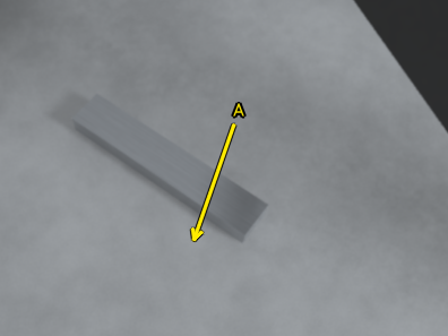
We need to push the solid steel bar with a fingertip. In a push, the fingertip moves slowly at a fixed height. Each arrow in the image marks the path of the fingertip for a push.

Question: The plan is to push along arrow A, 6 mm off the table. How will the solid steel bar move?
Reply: It slides, and turns clockwise by about 40° (seen from above).
